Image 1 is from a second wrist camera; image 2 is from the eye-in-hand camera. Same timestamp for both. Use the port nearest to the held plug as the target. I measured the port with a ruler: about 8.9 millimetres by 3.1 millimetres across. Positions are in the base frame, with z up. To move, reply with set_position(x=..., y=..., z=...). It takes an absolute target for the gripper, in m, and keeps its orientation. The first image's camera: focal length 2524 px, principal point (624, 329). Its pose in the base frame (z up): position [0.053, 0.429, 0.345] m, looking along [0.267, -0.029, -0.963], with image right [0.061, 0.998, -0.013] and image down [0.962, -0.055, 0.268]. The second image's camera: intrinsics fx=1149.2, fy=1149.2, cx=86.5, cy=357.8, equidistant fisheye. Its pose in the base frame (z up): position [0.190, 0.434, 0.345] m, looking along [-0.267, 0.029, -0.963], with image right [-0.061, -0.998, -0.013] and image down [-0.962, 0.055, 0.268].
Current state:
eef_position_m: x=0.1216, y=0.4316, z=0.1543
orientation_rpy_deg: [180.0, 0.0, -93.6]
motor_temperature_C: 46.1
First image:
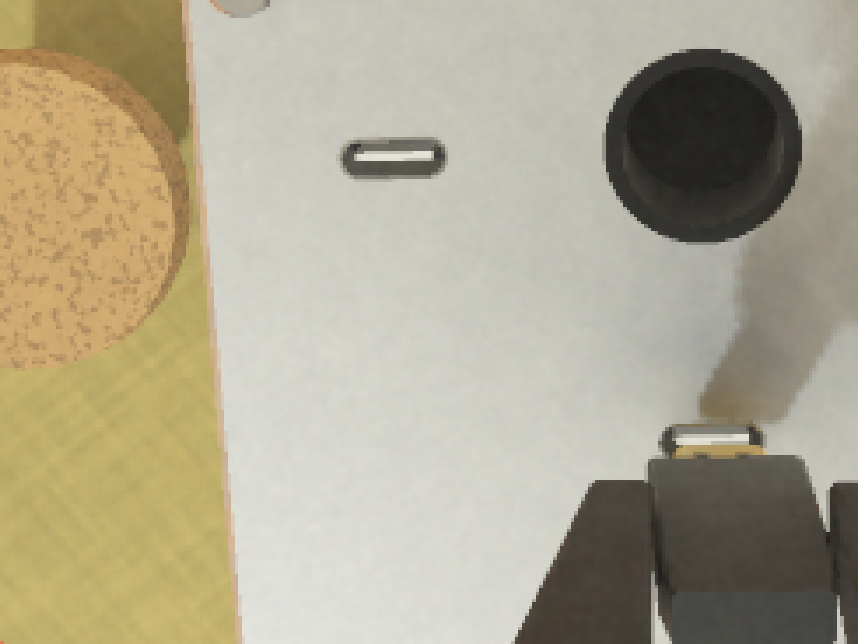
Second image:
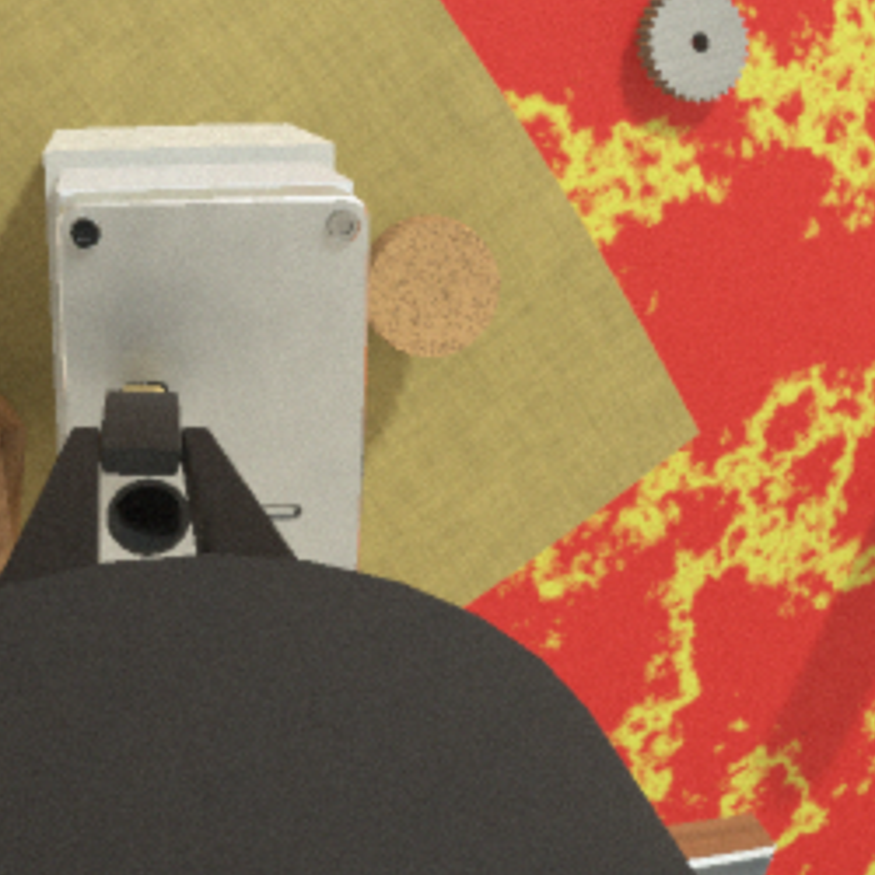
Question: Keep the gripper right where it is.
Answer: set_position(x=0.1216, y=0.4316, z=0.1543)
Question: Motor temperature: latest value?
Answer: 46.1 C
